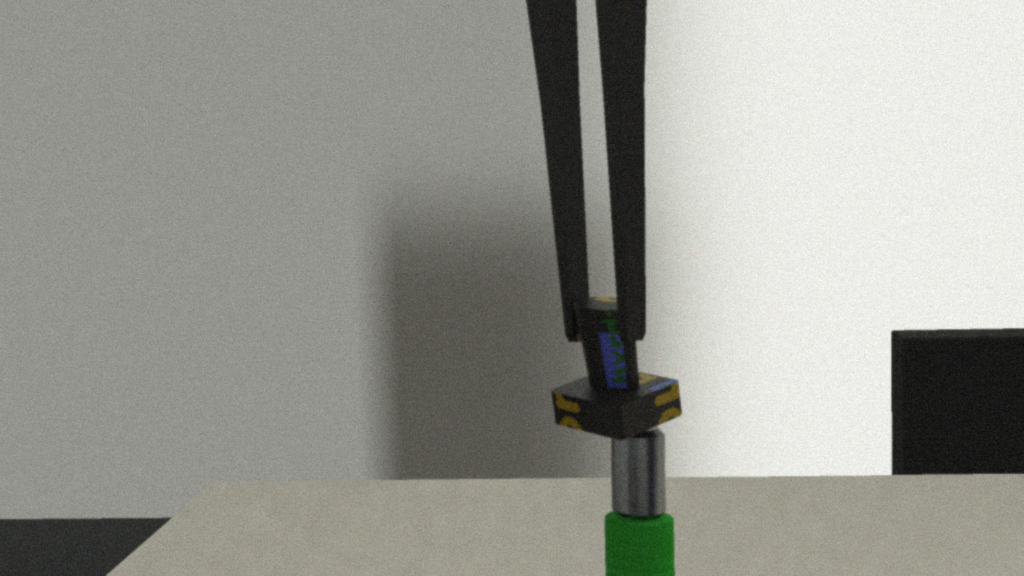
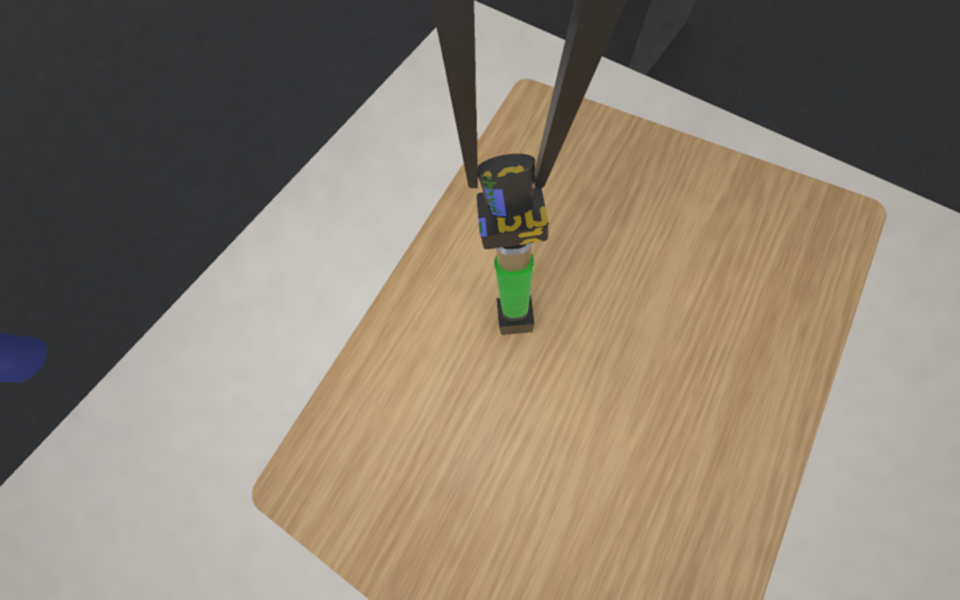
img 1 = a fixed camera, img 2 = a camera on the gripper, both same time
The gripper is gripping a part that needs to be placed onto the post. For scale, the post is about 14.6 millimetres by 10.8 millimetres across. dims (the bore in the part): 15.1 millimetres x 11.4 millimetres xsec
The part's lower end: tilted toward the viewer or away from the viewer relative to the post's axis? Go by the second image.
toward
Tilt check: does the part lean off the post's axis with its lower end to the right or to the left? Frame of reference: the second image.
right
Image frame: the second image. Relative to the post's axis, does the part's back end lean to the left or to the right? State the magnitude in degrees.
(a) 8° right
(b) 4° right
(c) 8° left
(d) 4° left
d
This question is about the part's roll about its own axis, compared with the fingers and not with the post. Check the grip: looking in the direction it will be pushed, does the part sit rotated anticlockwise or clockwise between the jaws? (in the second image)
It sits rotated anticlockwise between the jaws.
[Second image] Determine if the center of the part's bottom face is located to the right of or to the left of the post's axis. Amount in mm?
left, 0.1 mm
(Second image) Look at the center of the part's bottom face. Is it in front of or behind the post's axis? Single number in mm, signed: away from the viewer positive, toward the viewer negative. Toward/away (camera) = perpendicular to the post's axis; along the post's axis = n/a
5.8
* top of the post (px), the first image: (637, 427)
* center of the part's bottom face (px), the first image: (618, 419)
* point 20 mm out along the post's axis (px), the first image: (636, 345)
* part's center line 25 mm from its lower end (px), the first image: (605, 320)
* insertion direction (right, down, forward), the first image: [0.02, 1.00, 0.09]
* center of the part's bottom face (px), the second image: (512, 223)
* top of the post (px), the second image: (513, 240)
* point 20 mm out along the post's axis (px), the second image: (512, 214)
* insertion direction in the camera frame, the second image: [0.10, 0.28, 0.96]
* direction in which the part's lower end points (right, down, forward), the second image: [0.16, 0.44, 0.88]
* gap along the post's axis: 2.5 mm
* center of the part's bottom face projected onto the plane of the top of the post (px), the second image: (512, 226)
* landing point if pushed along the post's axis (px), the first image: (618, 429)
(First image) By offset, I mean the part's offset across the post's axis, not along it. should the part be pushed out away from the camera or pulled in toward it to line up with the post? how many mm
pushed out away from the camera, 3.5 mm
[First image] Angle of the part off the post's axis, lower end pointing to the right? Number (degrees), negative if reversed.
6
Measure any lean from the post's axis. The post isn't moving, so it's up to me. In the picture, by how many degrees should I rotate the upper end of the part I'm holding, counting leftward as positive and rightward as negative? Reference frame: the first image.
-6°
